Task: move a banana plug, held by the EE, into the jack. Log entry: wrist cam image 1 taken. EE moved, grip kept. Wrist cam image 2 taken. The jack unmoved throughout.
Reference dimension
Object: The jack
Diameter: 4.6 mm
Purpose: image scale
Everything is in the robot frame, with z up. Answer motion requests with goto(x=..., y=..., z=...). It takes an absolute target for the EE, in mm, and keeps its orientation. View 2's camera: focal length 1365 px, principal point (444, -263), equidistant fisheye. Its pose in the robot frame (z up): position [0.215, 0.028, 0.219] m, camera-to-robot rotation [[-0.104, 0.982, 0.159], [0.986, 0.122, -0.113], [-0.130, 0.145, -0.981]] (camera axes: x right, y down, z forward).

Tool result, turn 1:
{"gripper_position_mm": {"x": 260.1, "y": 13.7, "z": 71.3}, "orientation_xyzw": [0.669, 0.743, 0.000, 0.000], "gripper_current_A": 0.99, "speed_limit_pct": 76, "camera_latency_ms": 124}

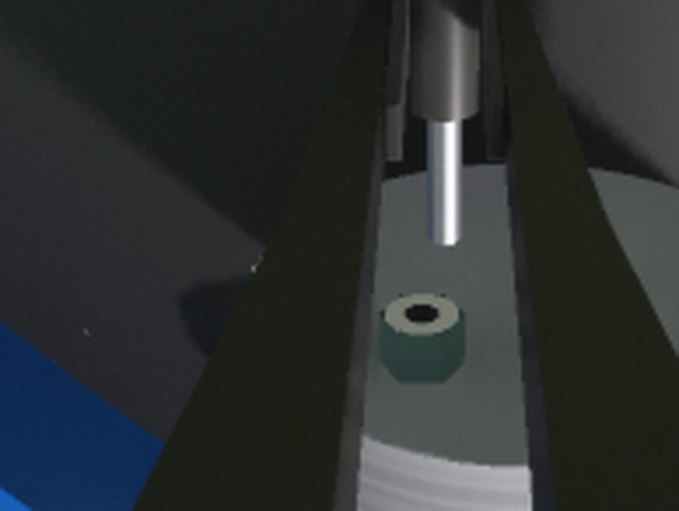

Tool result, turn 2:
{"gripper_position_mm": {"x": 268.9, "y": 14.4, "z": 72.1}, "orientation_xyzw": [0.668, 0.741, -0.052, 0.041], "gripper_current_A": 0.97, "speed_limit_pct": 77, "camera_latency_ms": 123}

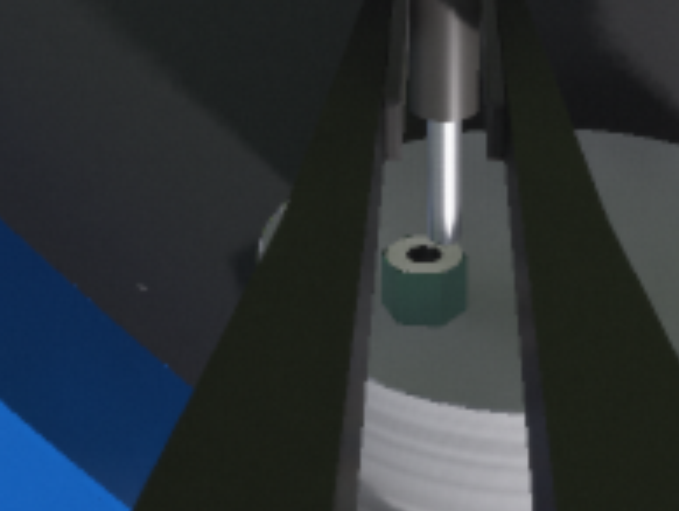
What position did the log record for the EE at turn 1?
{"x": 260.1, "y": 13.7, "z": 71.3}
